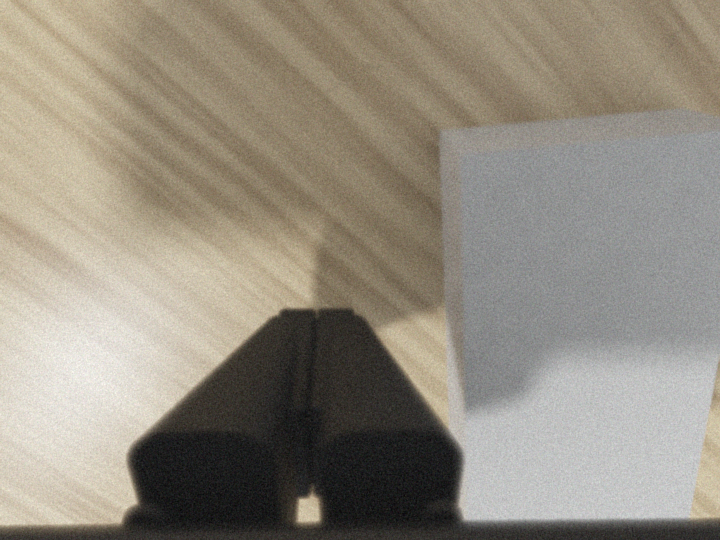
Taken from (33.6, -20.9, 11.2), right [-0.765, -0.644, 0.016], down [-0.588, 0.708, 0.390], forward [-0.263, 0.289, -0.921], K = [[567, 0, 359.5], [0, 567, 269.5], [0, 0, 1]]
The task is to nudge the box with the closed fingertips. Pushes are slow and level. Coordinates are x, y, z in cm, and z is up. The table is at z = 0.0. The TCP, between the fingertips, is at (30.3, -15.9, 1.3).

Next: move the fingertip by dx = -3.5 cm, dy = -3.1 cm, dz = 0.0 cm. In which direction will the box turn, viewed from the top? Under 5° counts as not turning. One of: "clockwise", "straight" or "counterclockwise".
straight
